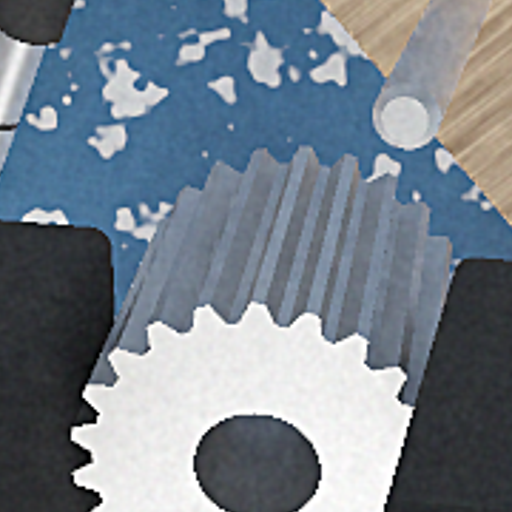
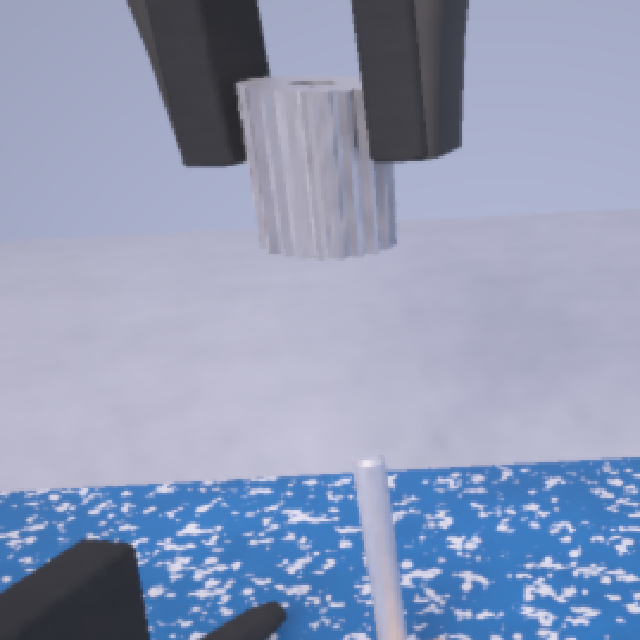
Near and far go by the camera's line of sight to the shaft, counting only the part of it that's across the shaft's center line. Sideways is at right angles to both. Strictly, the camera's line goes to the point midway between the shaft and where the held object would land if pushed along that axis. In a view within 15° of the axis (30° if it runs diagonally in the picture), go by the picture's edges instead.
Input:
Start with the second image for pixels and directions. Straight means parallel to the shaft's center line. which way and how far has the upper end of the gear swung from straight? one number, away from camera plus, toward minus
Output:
-6°

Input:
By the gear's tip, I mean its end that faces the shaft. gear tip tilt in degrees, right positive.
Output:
-2

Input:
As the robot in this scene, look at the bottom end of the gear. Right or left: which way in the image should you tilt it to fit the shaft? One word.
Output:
right

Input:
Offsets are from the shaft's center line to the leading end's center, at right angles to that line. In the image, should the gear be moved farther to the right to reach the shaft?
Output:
Yes
